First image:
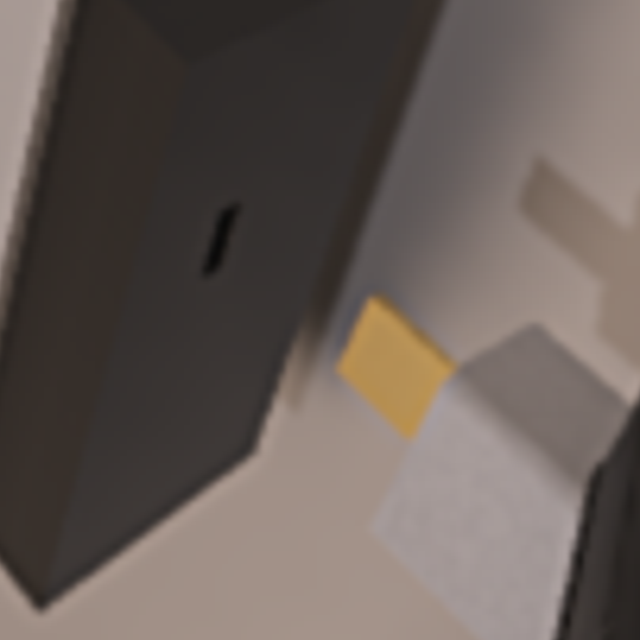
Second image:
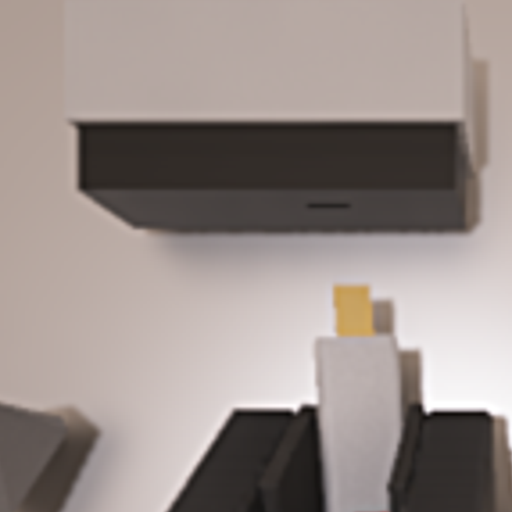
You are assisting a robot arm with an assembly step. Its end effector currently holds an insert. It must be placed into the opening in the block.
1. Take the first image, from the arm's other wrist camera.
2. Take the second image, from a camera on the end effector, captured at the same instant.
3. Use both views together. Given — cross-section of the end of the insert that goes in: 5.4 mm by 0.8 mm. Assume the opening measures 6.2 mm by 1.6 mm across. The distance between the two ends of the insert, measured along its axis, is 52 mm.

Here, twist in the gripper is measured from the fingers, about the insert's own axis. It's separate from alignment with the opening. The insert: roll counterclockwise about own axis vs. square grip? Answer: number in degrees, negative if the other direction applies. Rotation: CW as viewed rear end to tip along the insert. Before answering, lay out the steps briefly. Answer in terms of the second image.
Across its tip, its midline runs from (332, 284) to (369, 284)
Square in the fingers, that would run from (332, 286) to (369, 283)
So it's rolled about 16° clockwise
=> -16
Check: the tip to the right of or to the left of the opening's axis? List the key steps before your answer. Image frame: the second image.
Tip at (351, 284), opening at (328, 205)
Gap along the axis ≈ 11.7 mm
Pushed straight in, it lands at (351, 206)
Its miss has a component of 23.0 px right
Scale that way ≈ 6.92 px/mm
Offset = 23.0 / 6.92 = 3.3 mm
=> right
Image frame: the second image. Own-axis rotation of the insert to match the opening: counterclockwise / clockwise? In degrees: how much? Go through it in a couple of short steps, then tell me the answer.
Across its tip, its midline runs from (332, 284) to (369, 284)
Matched to the opening, that would run from (332, 286) to (369, 283)
So it's rolled about 16° clockwise
=> counterclockwise, 16 degrees
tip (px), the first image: (358, 331)
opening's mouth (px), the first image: (221, 239)
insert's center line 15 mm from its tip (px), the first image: (539, 501)
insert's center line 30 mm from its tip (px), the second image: (364, 487)
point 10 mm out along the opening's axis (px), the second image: (328, 273)
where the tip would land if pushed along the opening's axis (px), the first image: (233, 203)
